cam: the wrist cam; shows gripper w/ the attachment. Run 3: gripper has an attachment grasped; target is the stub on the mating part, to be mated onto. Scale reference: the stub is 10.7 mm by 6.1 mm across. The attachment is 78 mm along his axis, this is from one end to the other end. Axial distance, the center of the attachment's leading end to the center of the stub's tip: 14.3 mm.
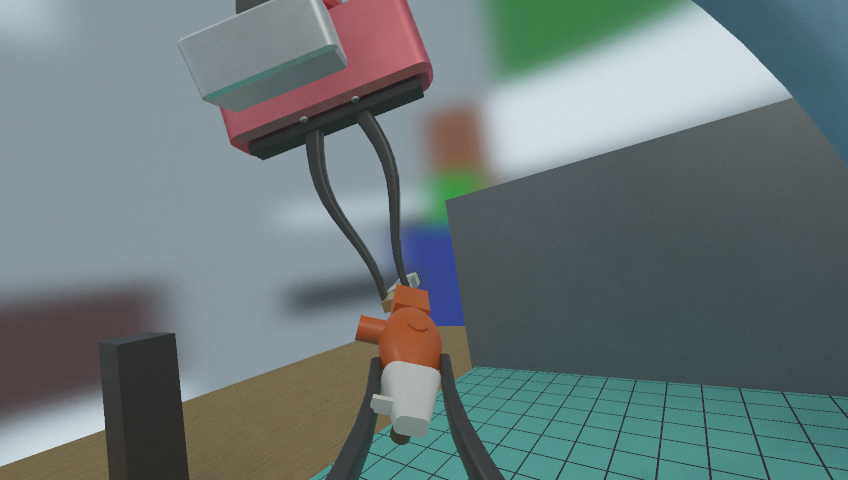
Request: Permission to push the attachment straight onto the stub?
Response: No. Swing the attachment's back end 6° left and 15° up in the image, pivoting on its leading end. Roll it 35° counterclockwise, as seen from its back end. Move the attachment 11.1 mm left and 7.1 mm down in the image. Then guide it straight on.
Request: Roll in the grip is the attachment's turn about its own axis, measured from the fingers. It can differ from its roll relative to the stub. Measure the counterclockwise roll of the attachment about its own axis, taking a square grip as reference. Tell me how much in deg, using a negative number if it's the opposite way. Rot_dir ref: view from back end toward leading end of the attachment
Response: -17
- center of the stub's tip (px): (392, 305)
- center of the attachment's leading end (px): (409, 297)
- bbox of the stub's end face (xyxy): [381, 296, 403, 313]
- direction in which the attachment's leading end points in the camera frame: [-0.05, -0.29, 0.96]
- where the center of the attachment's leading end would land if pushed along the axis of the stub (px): (412, 292)
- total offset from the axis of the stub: 13.2 mm
